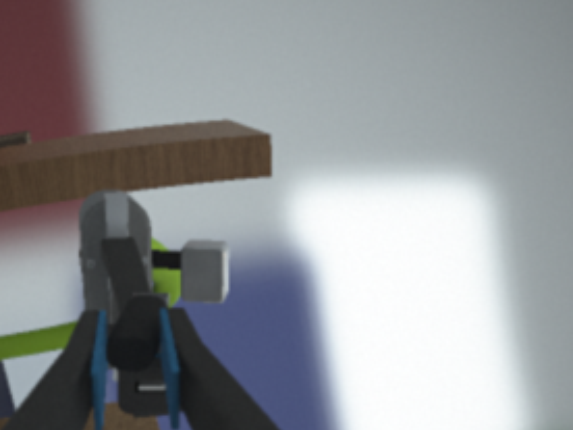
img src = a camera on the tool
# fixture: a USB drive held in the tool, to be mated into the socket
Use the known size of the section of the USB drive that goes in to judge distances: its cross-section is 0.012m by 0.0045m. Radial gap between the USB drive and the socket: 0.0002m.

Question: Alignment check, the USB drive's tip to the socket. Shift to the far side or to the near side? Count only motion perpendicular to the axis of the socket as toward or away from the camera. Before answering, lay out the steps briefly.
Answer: Tip at (151, 299), socket at (152, 386)
Gap along the axis ≈ 1.1 mm
Pushed straight in, it lands at (151, 298)
Its miss has a component of 88.1 px to the near side
Scale that way ≈ 2.65 px/mm
Offset = 88.1 / 2.65 = 33.2 mm
So: far side

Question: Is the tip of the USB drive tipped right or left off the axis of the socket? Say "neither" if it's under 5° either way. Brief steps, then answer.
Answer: Tip at (151, 299)
30 mm back along its center line: (138, 330)
If it were straight, that would be at (155, 330)
The difference has a component of 16.7 px left
At about 3.5 px/mm, that's 16.7 / 3.5 = 4.8 mm
Its rear end leans asin(4.8 / 30) = 9° that way, so its tip points right
So: right
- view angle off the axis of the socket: 27°
